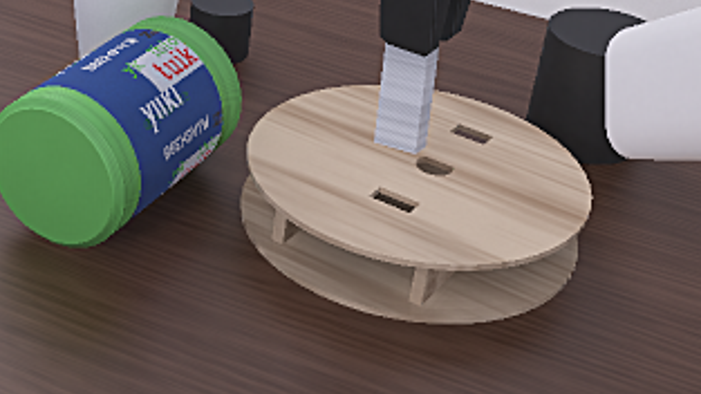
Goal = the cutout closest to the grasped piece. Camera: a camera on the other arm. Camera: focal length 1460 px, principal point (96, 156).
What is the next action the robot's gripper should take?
Swing the grasped piece's top 2.9 degrees right and 7.9 degrees closer to the camera, pivoting on its tip. Move the grasped piece 1 mm right and 2 mm closer to the camera. Then push it straight in.
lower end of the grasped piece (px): (399, 144)
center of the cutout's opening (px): (394, 199)
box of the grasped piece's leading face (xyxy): [374, 135, 425, 154]
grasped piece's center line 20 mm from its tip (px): (410, 61)
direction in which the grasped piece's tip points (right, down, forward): [-0.04, 0.92, 0.39]

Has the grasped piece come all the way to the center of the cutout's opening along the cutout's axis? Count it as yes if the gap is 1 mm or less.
no
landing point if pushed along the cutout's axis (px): (390, 195)
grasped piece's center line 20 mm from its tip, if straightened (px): (414, 66)
